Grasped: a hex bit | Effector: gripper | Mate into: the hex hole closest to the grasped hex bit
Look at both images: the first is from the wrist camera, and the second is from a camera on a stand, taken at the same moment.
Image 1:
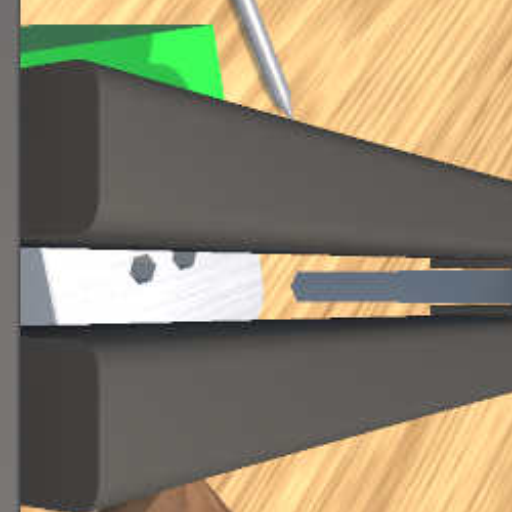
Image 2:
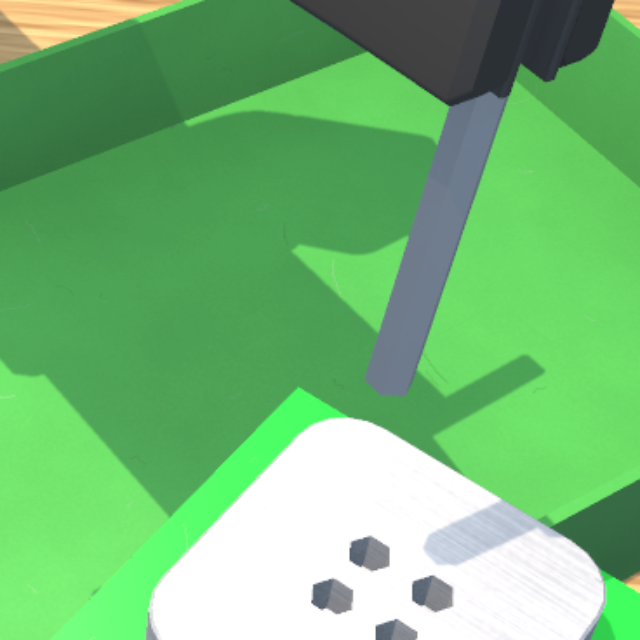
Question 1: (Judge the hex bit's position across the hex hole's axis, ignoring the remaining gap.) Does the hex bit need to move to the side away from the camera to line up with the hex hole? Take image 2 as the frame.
No

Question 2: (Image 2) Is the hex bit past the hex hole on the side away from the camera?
Yes

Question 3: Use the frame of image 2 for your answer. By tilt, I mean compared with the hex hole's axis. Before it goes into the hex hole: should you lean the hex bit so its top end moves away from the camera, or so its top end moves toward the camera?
toward

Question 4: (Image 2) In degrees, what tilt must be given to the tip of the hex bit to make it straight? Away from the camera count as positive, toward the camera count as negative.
+5°

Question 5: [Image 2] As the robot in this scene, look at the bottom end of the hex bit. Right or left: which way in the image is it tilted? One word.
left

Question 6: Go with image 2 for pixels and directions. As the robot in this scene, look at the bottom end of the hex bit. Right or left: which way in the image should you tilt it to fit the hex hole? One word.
right

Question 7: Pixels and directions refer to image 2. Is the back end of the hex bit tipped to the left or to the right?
right

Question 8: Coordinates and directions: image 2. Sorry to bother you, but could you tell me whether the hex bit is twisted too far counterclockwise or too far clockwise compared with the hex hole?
Clockwise

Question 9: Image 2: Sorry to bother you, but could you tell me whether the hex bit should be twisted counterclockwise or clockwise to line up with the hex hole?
Counterclockwise

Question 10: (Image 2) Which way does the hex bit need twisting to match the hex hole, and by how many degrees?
Counterclockwise, 17°
